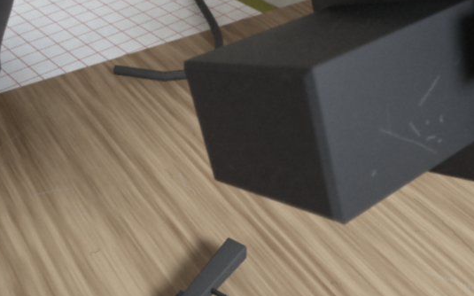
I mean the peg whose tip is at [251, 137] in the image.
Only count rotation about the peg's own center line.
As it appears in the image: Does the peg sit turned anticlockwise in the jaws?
no
